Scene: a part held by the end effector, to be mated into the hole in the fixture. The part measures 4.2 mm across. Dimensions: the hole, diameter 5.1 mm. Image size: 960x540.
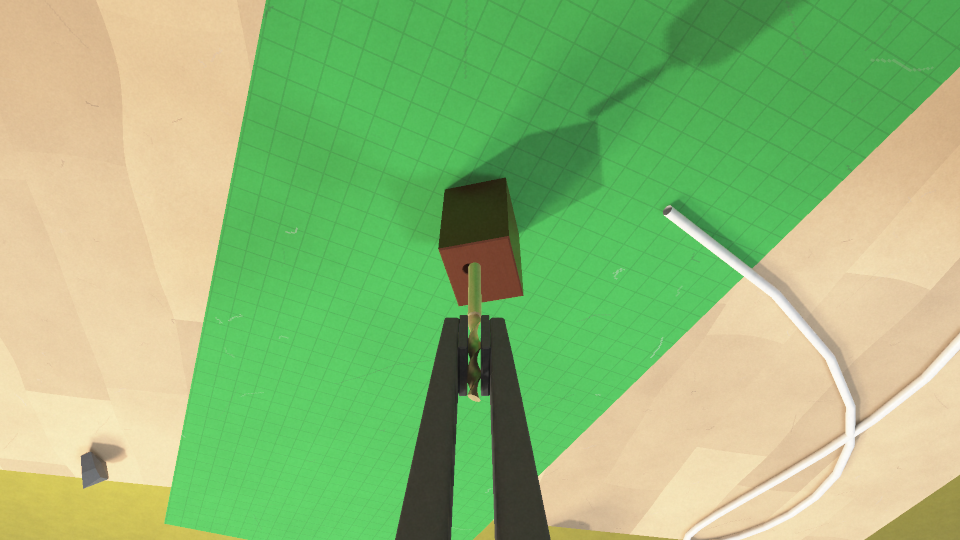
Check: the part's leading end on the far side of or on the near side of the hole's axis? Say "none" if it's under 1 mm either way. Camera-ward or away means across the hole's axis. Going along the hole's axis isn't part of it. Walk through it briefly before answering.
Leading end at [474, 266], hole at [469, 269]
Gap along the axis ≈ 10.7 mm
Pushed straight in, it lands at [475, 247]
Its miss has a component of 22.1 px to the near side
Scale that way ≈ 2.15 px/mm
Offset = 22.1 / 2.15 = 10.3 mm
So: Near side
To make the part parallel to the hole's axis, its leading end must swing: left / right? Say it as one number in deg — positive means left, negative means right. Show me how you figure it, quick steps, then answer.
Leading end at [474, 266]
50 mm back along its center line: [474, 383]
If it were straight, that would be at [471, 384]
The difference has a component of 2.1 px right
At about 3.69 px/mm, that's 2.1 / 3.69 = 0.6 mm
Its rear end leans asin(0.6 / 50) = 1° that way, so its leading end points left
So: -1
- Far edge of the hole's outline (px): [469, 274]
